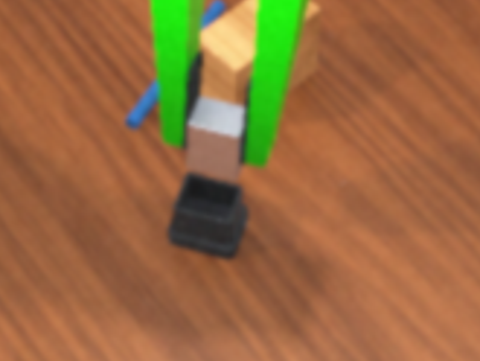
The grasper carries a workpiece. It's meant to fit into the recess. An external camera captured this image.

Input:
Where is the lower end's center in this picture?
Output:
(217, 161)
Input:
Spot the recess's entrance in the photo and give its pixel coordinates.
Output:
(208, 197)
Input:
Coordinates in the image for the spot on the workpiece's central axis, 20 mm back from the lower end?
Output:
(219, 119)
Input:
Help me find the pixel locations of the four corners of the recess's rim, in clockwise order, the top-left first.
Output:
(189, 174), (239, 188), (227, 220), (177, 206)
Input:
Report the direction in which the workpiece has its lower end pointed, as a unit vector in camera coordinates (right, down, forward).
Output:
[-0.03, 0.74, 0.67]
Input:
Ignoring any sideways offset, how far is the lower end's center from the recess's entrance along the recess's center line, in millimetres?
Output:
24.1 mm
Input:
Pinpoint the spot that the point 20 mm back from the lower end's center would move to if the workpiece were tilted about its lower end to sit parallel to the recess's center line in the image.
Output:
(217, 124)
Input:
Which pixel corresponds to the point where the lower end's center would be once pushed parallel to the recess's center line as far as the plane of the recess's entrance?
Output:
(216, 202)
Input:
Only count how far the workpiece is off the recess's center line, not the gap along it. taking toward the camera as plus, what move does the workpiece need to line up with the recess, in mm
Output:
-2.0 mm
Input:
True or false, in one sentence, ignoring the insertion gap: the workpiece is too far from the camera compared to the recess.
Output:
False, it is not too far from the camera.
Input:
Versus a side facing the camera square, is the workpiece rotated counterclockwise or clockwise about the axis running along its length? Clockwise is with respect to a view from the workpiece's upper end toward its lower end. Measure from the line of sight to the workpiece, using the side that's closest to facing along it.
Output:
Clockwise
